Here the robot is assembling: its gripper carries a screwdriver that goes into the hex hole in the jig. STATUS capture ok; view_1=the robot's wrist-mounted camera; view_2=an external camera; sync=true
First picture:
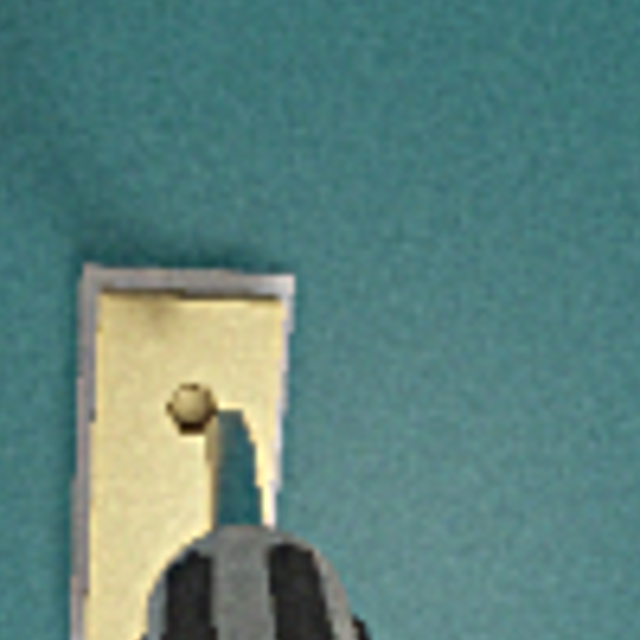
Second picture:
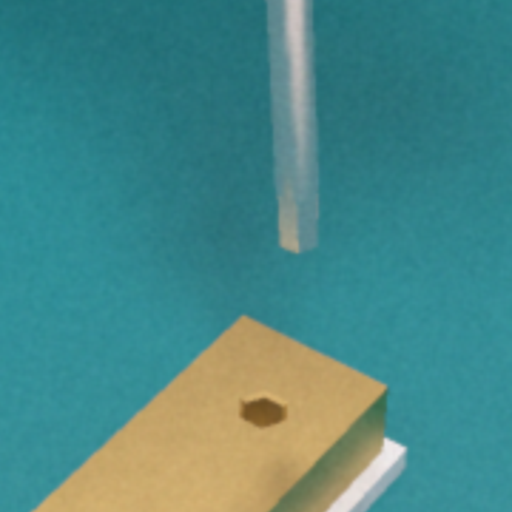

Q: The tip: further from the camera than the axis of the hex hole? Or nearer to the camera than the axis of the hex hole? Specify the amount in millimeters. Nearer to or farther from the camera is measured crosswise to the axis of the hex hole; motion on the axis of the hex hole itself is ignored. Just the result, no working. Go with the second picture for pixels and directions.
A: 1.2 mm further

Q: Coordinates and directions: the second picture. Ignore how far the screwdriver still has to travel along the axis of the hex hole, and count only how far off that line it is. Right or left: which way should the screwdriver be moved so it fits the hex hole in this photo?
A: left

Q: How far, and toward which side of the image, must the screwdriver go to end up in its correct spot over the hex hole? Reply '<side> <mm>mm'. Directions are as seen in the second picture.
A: left 4.0mm

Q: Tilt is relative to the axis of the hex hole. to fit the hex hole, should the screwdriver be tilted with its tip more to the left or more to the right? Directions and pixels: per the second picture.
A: left

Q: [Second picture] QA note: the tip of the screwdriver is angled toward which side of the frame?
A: Right
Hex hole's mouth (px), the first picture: x=193, y=409
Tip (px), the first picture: x=228, y=429
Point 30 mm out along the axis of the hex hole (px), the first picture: x=204, y=450
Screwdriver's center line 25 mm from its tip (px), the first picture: x=233, y=481
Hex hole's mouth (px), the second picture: x=263, y=409
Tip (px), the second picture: x=299, y=241
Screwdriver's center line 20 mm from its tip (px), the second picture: x=294, y=131
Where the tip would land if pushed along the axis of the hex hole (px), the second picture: x=290, y=405
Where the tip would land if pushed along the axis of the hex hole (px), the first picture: x=213, y=388

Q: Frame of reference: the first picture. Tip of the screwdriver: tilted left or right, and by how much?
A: Right by 3°

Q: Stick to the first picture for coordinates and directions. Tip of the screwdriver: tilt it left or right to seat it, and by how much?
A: Left by 3°
